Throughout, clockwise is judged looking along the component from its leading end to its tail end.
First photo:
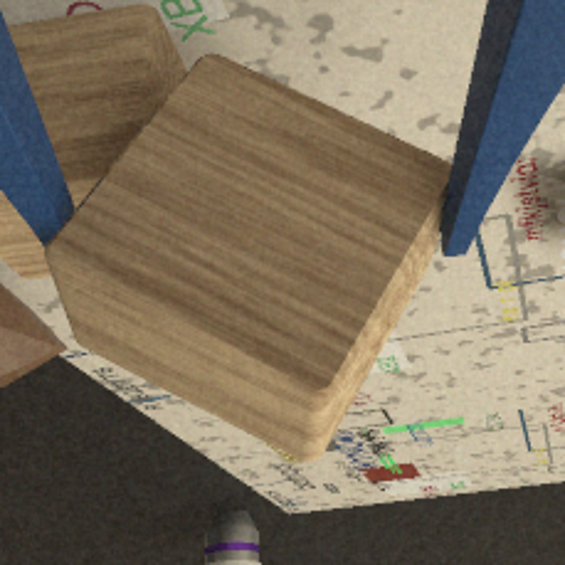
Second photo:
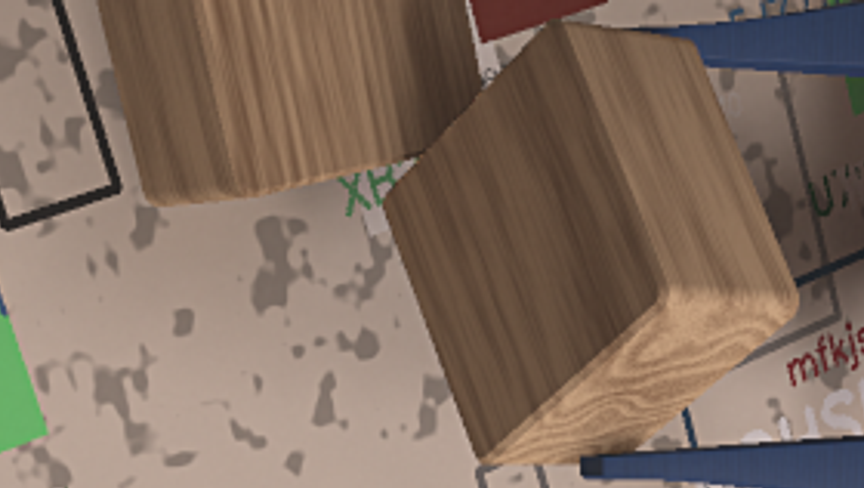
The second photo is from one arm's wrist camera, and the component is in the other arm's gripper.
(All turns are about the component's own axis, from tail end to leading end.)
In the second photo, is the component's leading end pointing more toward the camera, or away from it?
Toward

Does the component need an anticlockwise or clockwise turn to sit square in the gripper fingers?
Clockwise

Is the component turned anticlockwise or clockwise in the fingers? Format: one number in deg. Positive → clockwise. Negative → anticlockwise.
-31
